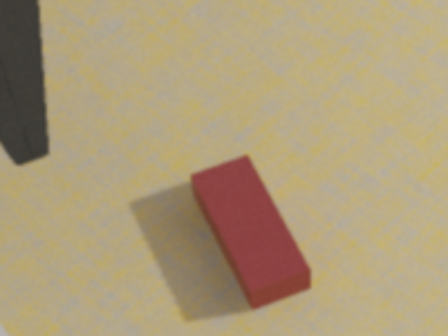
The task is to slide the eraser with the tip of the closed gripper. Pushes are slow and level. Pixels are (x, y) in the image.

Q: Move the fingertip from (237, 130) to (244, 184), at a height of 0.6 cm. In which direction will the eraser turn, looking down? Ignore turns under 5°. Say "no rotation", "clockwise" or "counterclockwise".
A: no rotation
